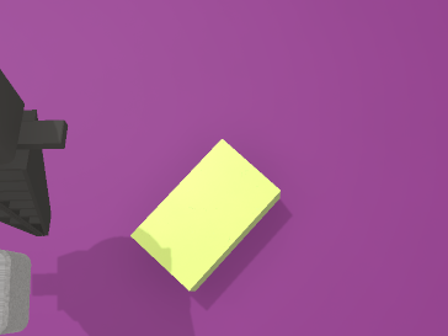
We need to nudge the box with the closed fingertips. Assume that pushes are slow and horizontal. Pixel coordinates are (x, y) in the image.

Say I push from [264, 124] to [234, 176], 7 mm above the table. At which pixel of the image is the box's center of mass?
[208, 216]

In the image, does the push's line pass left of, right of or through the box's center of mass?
Through it

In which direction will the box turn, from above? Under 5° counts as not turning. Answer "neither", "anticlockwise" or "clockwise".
neither
